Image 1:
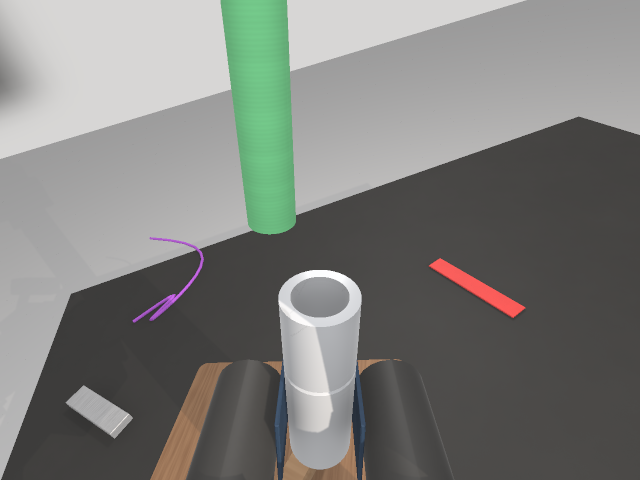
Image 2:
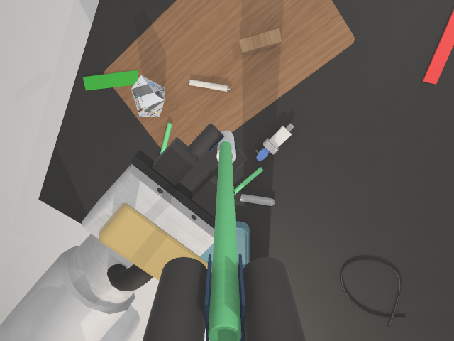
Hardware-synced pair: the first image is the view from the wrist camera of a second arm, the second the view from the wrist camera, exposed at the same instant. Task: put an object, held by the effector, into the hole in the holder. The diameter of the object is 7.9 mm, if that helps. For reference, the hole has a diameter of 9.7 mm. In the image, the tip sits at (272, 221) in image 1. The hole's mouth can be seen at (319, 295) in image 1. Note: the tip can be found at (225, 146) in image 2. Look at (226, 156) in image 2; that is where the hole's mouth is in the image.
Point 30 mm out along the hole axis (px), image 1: (319, 108)
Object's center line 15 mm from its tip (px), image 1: (264, 131)
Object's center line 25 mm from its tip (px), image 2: (225, 161)
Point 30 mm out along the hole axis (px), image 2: (226, 174)
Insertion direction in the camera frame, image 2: [0.00, -0.41, 0.91]
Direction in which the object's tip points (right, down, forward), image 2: [0.00, -0.41, 0.91]
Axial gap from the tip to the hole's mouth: 10 mm
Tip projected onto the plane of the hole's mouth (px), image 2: (225, 142)
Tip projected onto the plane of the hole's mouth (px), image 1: (275, 267)

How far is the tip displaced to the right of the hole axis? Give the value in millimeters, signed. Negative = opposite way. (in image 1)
-7

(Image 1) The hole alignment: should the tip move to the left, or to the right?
Right

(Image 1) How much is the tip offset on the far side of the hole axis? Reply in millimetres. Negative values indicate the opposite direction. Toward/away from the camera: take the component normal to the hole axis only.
8

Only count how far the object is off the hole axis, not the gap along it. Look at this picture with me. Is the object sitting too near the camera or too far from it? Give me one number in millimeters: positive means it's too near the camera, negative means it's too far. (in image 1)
-8 mm

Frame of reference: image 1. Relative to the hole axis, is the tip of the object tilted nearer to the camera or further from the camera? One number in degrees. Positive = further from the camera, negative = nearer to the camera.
0

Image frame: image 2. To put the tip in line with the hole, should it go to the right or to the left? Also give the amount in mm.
0 mm
